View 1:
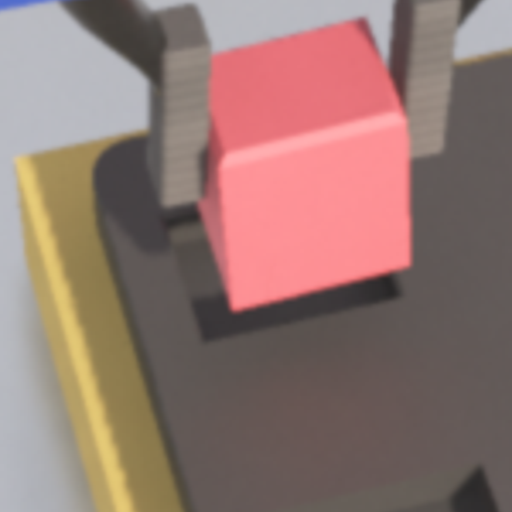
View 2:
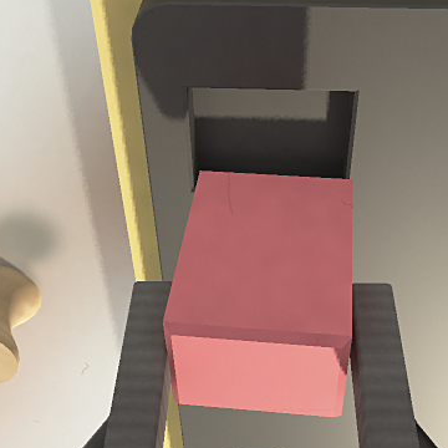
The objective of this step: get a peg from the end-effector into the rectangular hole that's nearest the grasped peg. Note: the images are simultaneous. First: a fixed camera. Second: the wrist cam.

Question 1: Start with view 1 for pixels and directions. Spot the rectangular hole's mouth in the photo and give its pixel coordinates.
(280, 255)
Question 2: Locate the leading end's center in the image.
(303, 240)
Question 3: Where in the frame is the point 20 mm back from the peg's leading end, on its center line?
(297, 153)
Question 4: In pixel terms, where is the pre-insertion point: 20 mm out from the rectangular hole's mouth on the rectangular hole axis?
(280, 169)
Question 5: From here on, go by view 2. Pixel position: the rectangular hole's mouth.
(269, 144)
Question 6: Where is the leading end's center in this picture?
(275, 212)
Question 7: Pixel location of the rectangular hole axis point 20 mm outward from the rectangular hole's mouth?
(264, 218)
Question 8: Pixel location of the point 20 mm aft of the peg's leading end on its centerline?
(265, 298)
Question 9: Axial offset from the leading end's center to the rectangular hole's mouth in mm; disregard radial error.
11 mm
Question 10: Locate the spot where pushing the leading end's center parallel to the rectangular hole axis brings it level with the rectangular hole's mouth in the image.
(277, 172)
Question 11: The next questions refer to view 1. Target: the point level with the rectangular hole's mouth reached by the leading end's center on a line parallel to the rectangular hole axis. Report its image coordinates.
(303, 287)
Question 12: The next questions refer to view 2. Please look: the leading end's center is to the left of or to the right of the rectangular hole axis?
Right
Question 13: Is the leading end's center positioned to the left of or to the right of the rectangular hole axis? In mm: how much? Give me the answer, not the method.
Right, 2 mm
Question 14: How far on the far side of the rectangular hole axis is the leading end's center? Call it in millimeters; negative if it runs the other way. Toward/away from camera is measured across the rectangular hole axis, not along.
6
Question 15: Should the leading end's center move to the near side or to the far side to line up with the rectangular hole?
Near side
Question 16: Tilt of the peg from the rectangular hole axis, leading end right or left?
Right
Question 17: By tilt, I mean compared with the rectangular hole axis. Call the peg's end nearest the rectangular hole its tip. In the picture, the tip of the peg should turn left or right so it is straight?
left
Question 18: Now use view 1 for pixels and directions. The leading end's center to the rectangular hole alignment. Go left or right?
Left
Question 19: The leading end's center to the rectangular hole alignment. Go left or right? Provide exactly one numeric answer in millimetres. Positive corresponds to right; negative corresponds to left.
-3
